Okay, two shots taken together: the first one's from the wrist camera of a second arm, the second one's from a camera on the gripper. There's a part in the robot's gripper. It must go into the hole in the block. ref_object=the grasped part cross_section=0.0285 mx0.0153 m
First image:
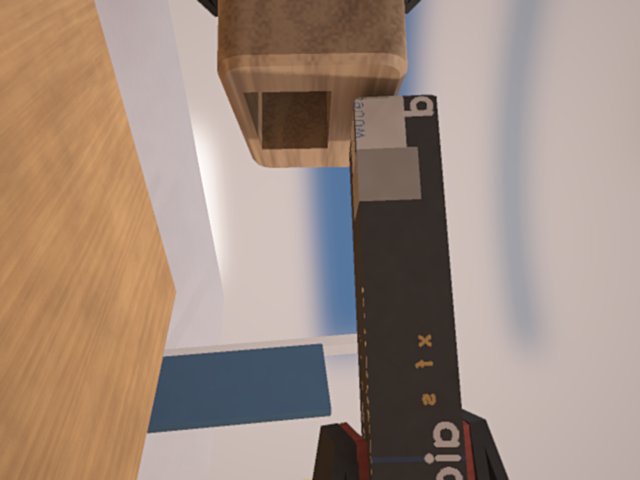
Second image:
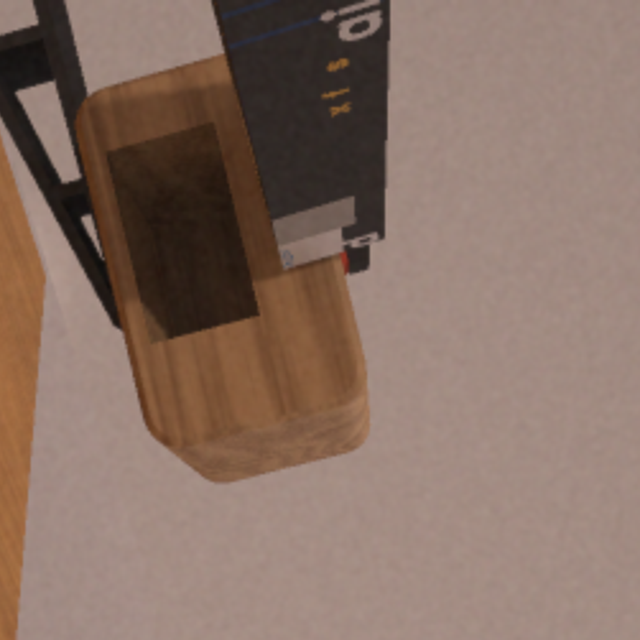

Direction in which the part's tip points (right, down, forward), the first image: [-0.03, -0.99, 0.17]
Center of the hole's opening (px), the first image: [291, 124]
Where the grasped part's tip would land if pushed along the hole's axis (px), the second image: [309, 171]

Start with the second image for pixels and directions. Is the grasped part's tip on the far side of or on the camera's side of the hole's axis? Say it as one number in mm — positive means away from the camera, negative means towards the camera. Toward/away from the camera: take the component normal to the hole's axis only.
2

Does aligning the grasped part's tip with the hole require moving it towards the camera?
Yes
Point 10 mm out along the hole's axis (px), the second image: [169, 209]

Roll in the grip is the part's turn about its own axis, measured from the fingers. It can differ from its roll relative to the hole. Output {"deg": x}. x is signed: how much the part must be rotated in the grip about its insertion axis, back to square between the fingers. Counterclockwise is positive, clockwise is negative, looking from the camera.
{"deg": -14}

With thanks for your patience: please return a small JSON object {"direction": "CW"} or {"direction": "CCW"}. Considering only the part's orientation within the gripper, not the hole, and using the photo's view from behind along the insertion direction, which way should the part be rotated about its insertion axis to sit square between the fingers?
{"direction": "CW"}
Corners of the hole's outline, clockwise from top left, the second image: [105, 151], [214, 121], [260, 315], [150, 344]
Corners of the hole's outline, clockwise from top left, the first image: [243, 92], [331, 90], [327, 148], [262, 149]
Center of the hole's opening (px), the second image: [182, 233]

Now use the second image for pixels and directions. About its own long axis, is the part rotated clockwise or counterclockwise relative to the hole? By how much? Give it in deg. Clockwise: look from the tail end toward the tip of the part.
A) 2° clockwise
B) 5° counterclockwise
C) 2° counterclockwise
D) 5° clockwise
C

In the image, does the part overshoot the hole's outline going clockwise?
No.
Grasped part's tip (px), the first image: [386, 126]

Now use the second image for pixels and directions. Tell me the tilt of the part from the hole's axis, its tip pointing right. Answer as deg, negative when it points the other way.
-1

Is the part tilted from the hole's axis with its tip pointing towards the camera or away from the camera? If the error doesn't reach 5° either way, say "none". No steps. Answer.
none
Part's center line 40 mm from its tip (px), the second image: [288, 17]
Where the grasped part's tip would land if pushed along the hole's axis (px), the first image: [385, 115]
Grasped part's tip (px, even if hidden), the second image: [308, 164]
